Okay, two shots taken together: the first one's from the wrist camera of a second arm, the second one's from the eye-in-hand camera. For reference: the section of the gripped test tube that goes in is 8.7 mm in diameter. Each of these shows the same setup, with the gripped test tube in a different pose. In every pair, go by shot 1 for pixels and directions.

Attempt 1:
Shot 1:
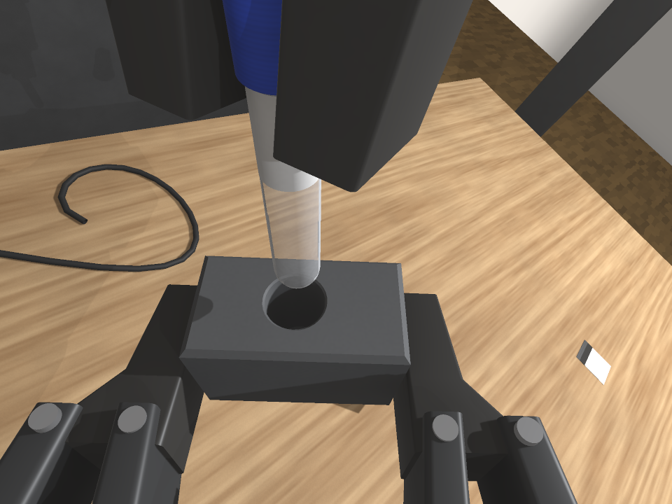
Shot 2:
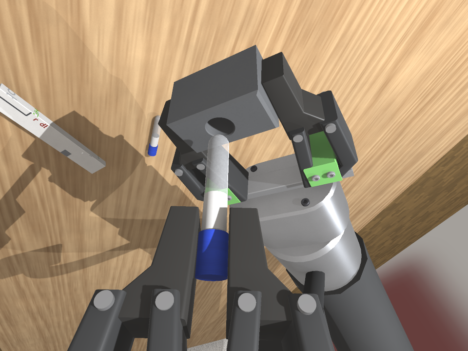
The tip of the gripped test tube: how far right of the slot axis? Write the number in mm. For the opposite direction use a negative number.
0.9
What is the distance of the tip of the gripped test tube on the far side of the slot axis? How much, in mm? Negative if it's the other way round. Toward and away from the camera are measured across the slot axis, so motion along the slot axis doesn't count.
1.5
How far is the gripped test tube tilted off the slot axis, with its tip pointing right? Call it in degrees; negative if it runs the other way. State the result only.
0
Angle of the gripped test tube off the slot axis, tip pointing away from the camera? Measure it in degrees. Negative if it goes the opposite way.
0
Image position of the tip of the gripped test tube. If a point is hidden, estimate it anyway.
(297, 277)
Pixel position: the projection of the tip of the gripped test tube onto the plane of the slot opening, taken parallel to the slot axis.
(298, 294)
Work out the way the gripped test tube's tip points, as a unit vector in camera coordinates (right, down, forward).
[-0.04, 0.59, 0.81]

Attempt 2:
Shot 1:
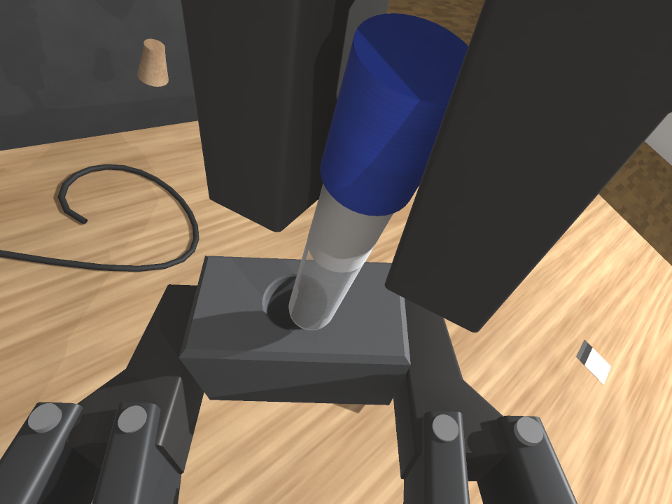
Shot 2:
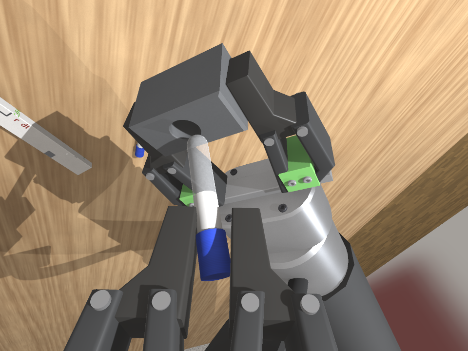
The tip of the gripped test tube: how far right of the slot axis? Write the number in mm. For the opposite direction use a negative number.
2.6
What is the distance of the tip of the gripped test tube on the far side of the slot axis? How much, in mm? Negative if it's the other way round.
-4.3
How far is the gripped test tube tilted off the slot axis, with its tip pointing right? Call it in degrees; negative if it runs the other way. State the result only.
-9
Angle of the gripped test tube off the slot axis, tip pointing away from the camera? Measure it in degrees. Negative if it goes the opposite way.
7
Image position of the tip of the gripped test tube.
(308, 314)
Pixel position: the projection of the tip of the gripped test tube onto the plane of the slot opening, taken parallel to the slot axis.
(308, 318)
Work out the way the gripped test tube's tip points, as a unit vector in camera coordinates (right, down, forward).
[-0.21, 0.48, 0.85]

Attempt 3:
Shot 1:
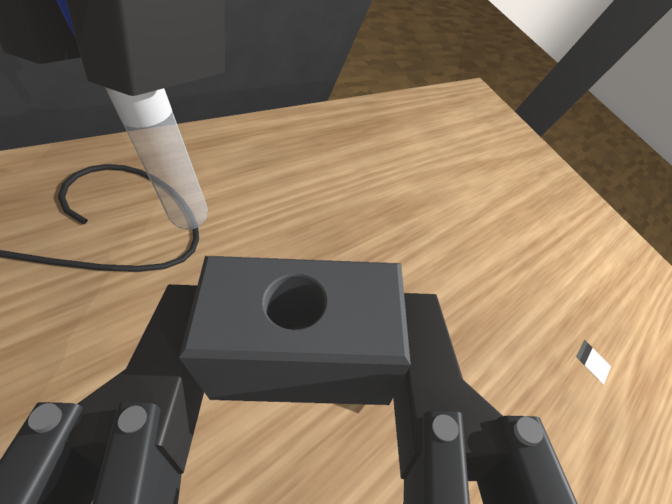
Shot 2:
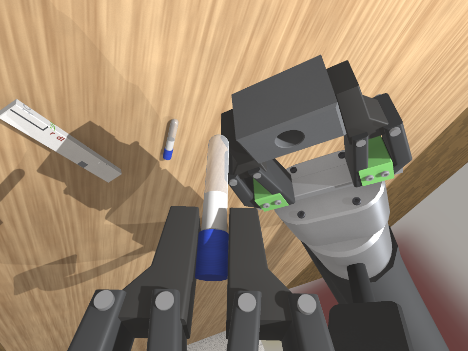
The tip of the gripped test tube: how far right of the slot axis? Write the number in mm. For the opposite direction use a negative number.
-16.9
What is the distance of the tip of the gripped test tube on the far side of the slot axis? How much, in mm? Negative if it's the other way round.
26.9
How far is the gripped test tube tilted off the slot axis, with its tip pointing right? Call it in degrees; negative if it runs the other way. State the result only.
2
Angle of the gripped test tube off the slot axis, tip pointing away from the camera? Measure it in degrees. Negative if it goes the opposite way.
-5
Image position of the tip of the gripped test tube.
(192, 223)
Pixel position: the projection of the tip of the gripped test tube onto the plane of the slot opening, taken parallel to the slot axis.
(193, 224)
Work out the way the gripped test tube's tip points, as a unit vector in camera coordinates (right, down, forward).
[0.02, 0.65, 0.76]

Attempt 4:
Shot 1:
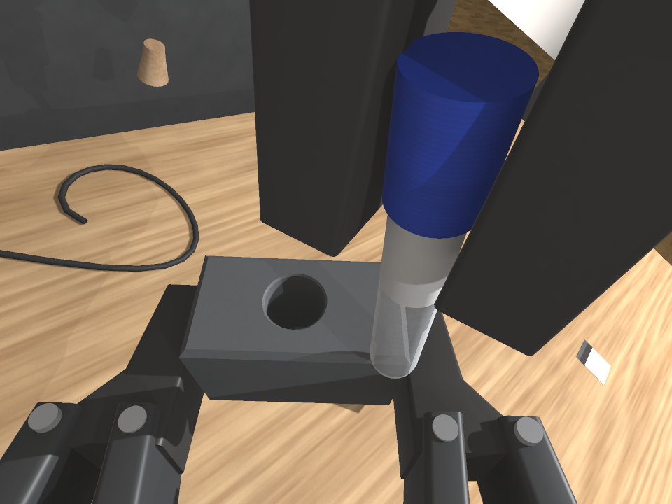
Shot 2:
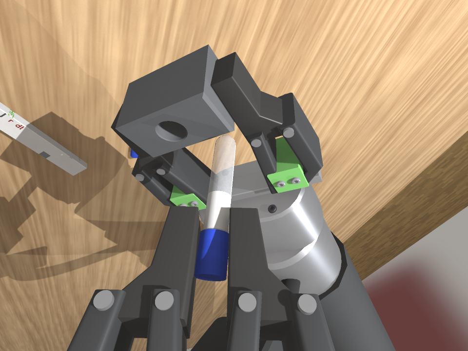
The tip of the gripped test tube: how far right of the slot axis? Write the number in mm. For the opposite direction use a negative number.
20.4
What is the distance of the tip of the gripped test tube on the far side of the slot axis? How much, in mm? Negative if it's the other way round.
-10.8
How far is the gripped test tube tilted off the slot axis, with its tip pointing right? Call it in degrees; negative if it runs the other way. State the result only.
3
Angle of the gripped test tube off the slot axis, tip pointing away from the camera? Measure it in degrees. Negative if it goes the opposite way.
-1
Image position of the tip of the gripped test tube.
(391, 362)
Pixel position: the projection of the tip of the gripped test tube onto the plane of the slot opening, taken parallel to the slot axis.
(391, 363)
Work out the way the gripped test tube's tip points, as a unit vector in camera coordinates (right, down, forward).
[0.01, 0.61, 0.79]

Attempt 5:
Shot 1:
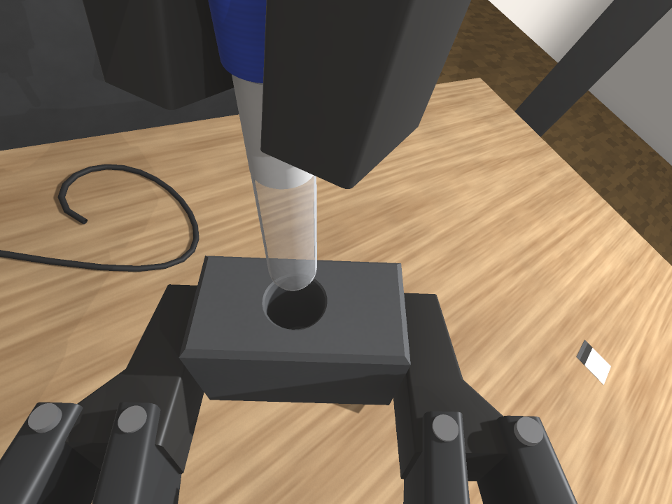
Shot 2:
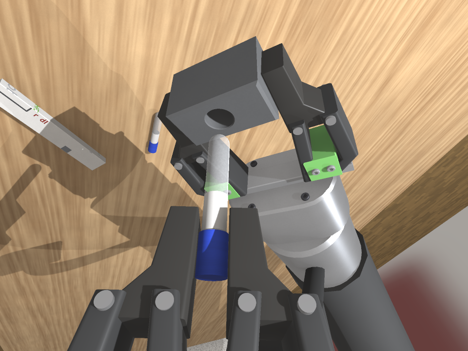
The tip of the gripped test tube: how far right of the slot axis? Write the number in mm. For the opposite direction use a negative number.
0.1
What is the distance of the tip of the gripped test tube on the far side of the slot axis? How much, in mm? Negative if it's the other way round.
-0.5
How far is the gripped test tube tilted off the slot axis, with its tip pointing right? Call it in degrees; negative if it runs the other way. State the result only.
0
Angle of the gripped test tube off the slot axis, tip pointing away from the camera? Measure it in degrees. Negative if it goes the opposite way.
0
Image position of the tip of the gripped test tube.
(293, 279)
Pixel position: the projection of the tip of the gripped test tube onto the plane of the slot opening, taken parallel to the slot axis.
(295, 302)
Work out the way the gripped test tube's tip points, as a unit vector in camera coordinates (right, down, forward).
[-0.04, 0.58, 0.81]
